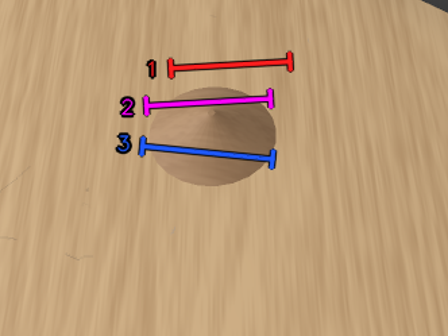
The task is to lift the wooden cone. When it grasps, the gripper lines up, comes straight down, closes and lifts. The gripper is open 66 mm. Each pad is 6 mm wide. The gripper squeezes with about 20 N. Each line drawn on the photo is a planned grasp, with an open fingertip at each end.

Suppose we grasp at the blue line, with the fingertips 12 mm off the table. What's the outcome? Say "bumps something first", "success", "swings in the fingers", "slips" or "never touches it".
never touches it
